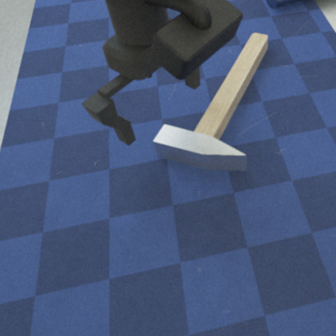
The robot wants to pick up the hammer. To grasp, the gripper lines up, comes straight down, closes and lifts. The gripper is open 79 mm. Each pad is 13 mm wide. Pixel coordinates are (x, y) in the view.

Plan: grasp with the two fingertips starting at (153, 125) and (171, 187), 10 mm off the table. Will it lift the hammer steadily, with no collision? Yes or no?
No
